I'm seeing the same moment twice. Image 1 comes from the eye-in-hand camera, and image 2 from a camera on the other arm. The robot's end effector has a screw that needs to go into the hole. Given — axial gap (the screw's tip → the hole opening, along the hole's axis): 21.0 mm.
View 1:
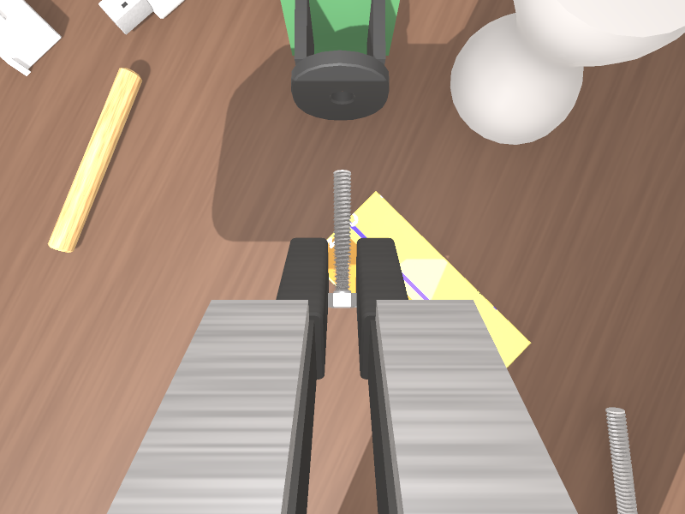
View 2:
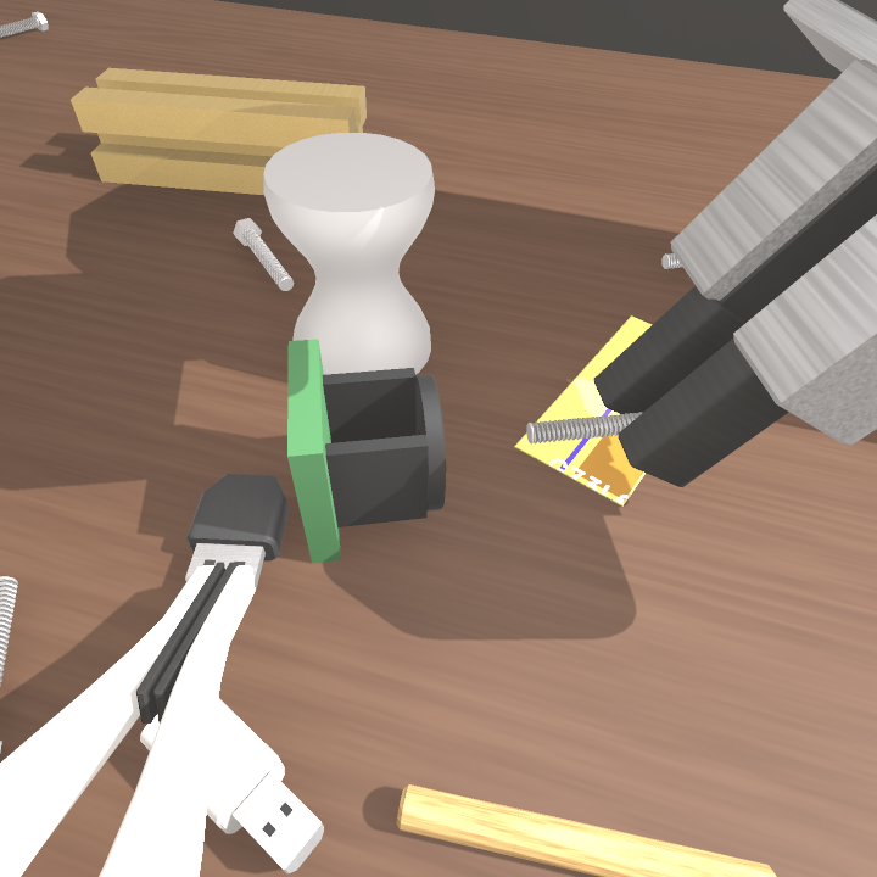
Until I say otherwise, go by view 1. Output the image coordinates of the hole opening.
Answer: [342, 98]

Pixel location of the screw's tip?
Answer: [342, 172]

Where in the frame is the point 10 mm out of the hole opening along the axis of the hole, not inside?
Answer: [342, 133]

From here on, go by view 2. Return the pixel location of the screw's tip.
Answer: [529, 433]

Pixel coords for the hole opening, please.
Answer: [436, 442]

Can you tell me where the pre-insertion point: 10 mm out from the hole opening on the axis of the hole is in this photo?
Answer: [480, 437]

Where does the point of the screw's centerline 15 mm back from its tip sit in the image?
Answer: [593, 427]

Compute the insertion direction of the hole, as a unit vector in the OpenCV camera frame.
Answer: [-0.99, 0.09, -0.11]

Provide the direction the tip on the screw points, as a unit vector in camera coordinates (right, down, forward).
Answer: [-0.99, 0.09, -0.11]

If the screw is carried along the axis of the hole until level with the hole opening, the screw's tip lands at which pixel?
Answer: [436, 442]

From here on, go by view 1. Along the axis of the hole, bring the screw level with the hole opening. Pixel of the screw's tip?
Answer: [342, 98]

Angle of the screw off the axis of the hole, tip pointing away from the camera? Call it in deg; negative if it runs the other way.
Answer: 0
